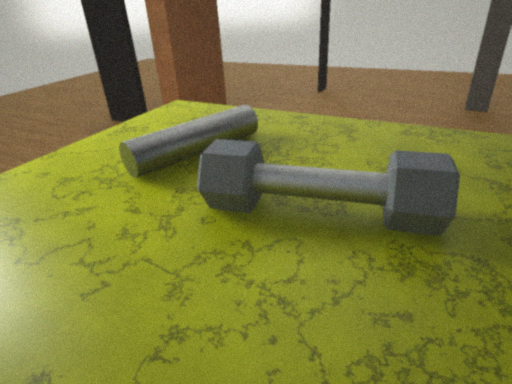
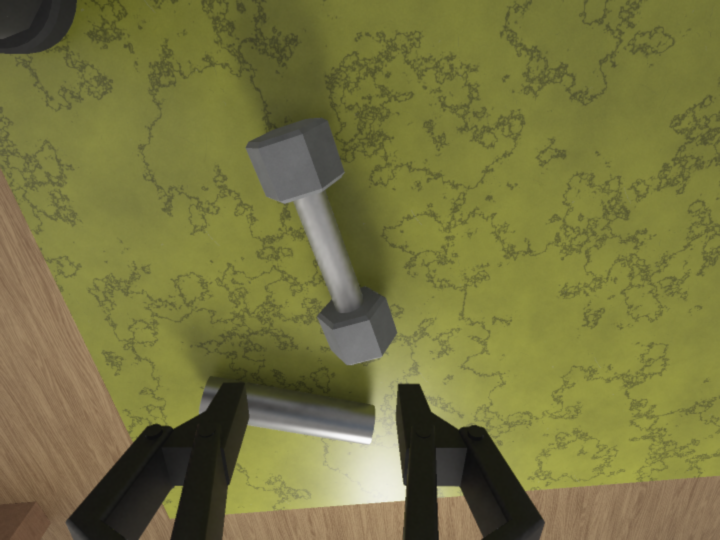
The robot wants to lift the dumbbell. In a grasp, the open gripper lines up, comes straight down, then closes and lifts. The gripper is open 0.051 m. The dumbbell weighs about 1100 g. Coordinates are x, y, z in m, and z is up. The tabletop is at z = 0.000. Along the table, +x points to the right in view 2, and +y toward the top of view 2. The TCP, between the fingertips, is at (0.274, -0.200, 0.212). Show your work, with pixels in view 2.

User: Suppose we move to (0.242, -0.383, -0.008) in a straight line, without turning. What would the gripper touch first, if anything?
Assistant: Path of the gripper's tip: (322, 401) to (311, 380)
Height above the table: 0.212 m to -0.008 m
After 0.260 m, a finger hits the steel rod at (266, 397).
Answer: The steel rod
